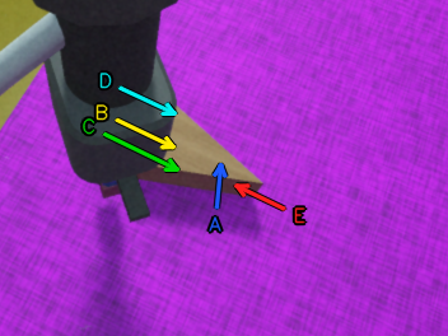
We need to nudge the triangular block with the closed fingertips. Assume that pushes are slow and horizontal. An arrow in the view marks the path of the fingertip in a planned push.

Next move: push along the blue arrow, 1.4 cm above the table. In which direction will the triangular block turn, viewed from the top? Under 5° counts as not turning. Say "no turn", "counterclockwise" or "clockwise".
counterclockwise
